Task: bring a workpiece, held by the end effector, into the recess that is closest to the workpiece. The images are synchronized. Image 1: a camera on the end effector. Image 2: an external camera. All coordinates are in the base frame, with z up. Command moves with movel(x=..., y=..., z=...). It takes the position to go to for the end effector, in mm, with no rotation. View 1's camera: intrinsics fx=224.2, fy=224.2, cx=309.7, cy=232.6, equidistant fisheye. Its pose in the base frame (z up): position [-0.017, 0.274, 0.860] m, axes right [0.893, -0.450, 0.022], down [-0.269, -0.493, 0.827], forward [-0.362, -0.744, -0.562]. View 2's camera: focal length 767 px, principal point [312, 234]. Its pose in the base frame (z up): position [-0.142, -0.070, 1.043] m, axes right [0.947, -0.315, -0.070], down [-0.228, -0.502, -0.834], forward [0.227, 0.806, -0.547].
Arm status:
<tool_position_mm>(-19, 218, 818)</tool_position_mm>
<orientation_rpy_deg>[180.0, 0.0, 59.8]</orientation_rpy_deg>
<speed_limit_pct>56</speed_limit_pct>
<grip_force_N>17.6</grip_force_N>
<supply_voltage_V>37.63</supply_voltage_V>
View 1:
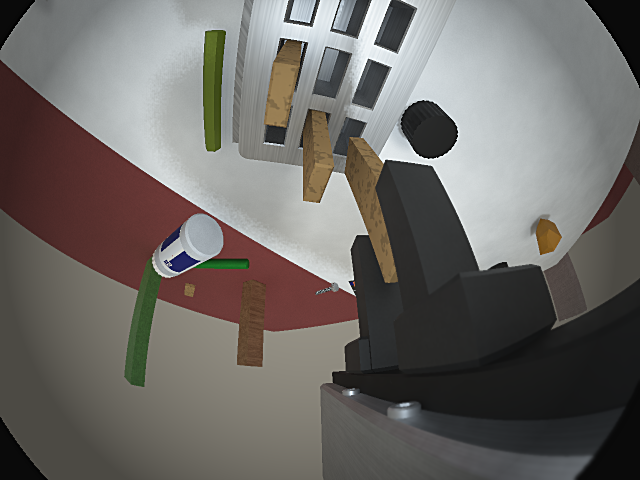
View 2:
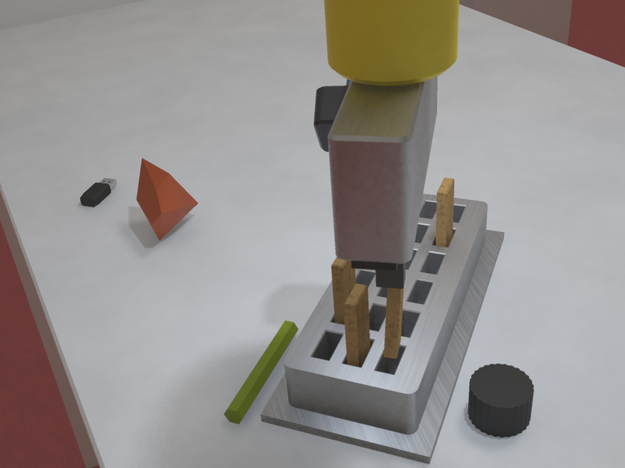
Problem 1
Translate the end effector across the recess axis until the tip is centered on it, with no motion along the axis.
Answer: movel(x=-18, y=222, z=818)
